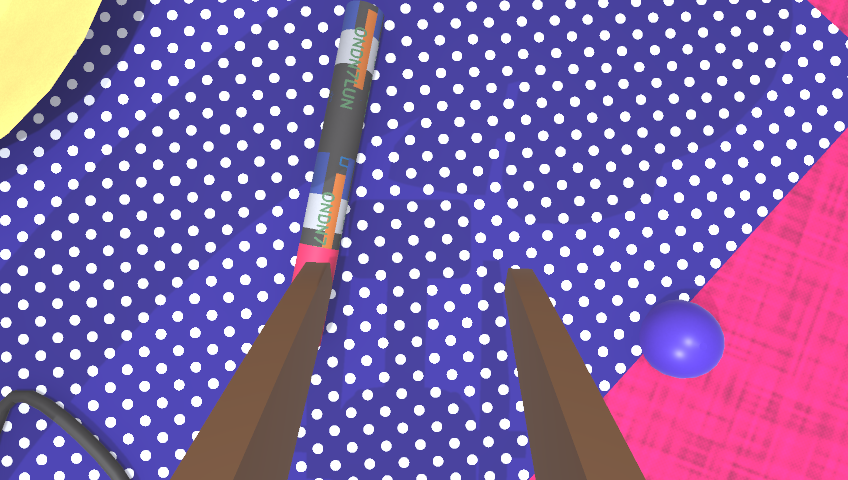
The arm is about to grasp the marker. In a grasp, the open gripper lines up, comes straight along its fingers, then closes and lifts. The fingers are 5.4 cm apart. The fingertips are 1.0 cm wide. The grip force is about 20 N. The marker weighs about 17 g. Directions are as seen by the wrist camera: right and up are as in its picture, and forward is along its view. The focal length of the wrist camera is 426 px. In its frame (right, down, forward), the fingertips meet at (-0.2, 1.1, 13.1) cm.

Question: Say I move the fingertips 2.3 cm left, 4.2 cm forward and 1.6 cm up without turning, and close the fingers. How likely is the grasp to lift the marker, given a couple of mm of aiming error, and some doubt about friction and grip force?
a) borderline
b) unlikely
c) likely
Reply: a
